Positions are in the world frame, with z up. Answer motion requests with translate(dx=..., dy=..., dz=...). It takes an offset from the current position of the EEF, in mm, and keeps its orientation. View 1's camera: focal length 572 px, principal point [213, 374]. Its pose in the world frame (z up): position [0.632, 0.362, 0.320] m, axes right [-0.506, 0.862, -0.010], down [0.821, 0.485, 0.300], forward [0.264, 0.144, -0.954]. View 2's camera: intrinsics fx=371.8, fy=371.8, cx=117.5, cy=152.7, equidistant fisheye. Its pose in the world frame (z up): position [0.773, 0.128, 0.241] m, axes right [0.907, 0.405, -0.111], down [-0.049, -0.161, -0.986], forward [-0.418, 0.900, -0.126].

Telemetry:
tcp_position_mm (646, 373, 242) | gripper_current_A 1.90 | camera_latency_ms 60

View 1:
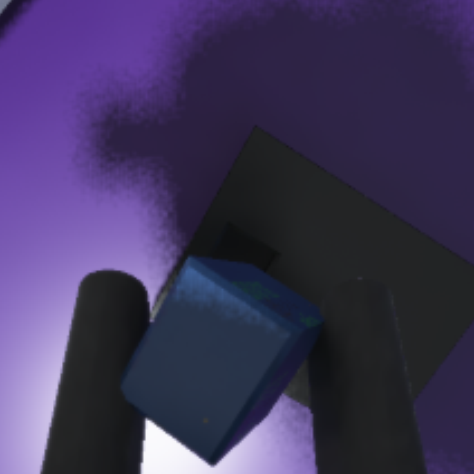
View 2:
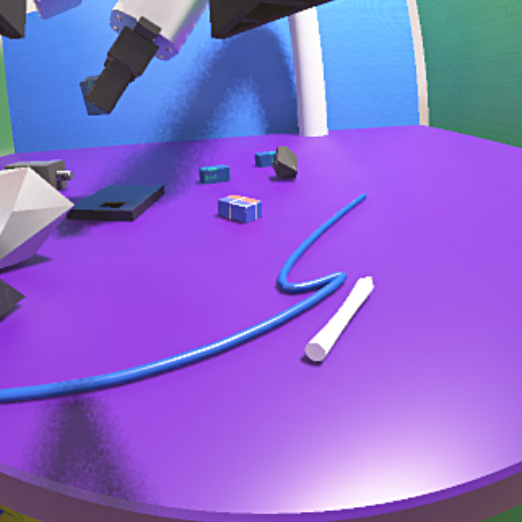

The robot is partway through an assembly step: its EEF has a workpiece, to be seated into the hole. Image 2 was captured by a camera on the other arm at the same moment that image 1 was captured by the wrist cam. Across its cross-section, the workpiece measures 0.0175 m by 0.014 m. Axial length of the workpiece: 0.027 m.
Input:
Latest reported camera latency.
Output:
60 ms
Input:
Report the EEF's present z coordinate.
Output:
242 mm
